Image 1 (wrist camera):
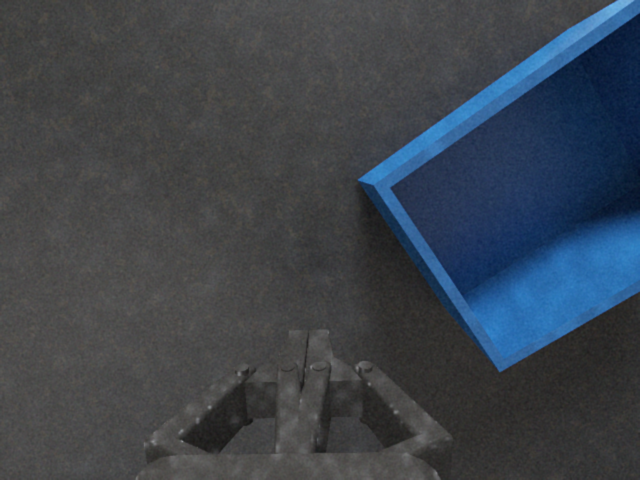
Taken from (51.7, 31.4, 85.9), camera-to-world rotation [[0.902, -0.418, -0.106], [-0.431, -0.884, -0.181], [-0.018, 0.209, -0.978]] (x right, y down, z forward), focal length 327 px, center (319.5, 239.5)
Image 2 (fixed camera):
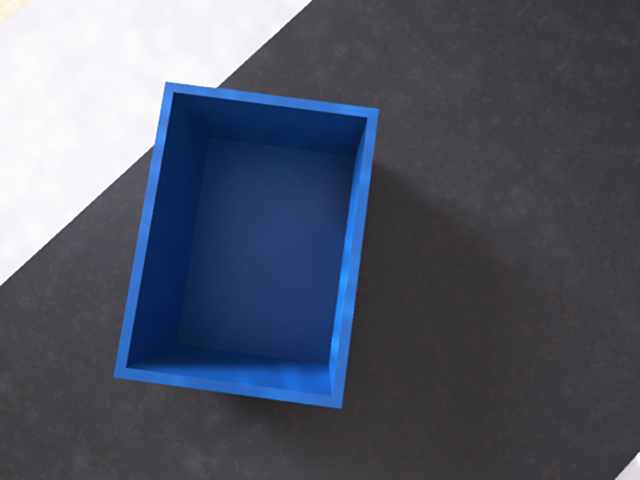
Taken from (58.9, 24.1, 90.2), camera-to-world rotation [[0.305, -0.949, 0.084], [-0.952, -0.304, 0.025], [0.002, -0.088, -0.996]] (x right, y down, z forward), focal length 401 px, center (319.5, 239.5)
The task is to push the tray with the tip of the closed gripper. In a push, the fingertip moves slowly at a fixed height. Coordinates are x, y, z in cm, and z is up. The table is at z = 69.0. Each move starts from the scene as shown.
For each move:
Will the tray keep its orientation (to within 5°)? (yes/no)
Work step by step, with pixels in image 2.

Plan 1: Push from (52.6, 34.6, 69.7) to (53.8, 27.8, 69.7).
Center of mass: (262, 245)
Path: (81, 332) to (216, 350)
Looking along the push, its line passes 5.4 cm right of the center of mass.
Pushing on the right turns it counterclockwise.
Answer: no

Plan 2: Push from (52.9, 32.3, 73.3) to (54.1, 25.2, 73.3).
Center of mass: (262, 245)
Path: (85, 355) to (256, 378)
Looking along the push, its line passes 5.6 cm right of the center of mass.
Pushing on the right turns it counterclockwise.
Answer: no

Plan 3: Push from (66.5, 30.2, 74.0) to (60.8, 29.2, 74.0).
Center of mass: (262, 245)
Path: (235, 58) to (213, 193)
Looking along the push, its line passes 1.9 cm right of the center of mass.
Pushing on the right turns it counterclockwise.
Answer: no

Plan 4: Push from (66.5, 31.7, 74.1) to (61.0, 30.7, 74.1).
Center of mass: (262, 245)
Path: (202, 48) to (180, 177)
Looking along the push, its line passes 3.3 cm right of the center of mass.
Pushing on the right turns it counterclockwise.
Answer: no
